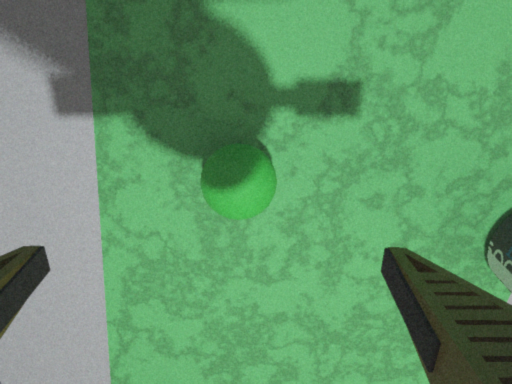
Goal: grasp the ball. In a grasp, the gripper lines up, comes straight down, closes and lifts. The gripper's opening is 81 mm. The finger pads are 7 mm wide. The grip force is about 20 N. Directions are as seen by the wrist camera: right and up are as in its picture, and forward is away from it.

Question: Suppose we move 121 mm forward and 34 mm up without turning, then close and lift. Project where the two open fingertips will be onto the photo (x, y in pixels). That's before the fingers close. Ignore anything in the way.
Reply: (165, 160) and (311, 160)

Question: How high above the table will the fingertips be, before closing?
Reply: 10 mm

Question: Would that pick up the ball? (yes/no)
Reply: yes

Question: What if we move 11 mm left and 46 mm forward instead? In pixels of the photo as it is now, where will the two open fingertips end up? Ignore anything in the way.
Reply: (84, 236) and (309, 237)

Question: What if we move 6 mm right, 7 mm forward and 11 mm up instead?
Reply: (84, 209) and (395, 211)

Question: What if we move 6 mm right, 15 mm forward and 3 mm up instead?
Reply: (98, 238) and (386, 239)

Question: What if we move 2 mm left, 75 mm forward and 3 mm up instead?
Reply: (134, 222) and (320, 223)
